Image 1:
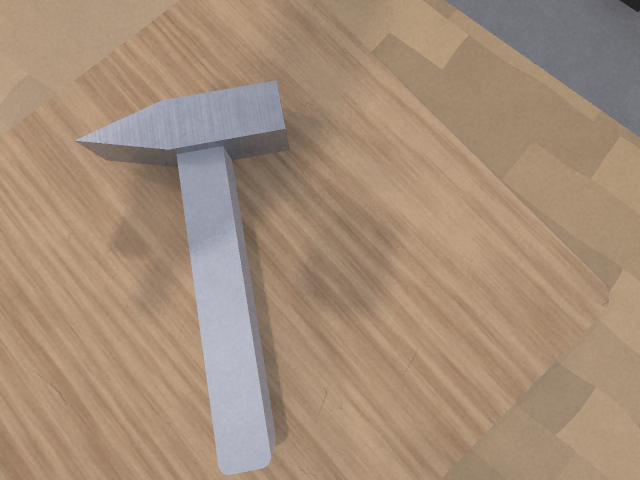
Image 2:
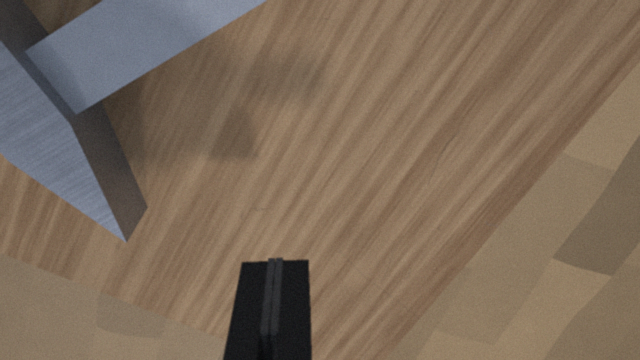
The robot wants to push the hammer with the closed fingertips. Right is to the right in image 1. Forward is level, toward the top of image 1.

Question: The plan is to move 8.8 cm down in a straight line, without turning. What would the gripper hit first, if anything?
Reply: The table
